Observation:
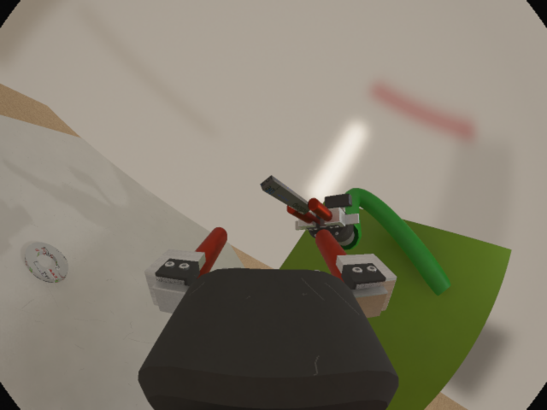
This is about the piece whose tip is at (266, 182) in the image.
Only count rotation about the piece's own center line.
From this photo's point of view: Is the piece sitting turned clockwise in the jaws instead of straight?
No
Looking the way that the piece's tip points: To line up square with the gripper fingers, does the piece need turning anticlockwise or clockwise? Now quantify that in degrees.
28° anticlockwise
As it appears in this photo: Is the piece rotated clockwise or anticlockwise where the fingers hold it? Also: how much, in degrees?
28° anticlockwise
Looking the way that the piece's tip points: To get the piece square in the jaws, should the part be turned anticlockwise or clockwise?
Anticlockwise
